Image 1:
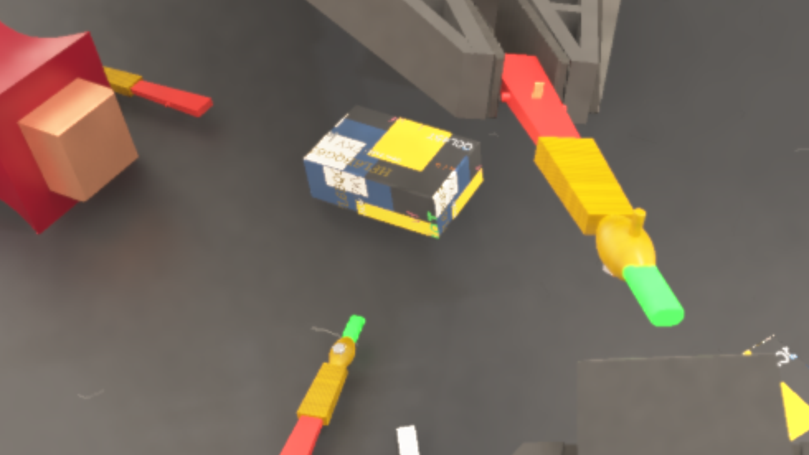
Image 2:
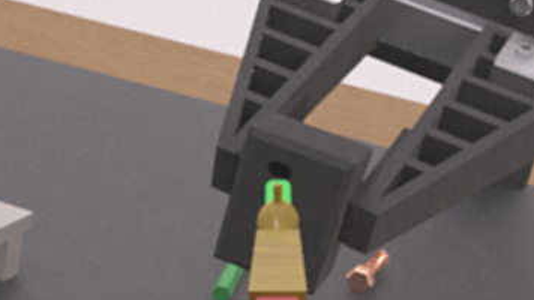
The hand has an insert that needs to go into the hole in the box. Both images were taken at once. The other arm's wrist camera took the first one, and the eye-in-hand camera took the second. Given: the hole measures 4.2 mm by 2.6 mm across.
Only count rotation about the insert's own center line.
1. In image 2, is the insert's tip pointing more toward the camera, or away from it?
away

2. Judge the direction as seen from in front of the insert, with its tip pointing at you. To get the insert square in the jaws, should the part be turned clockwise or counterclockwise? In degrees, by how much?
0°
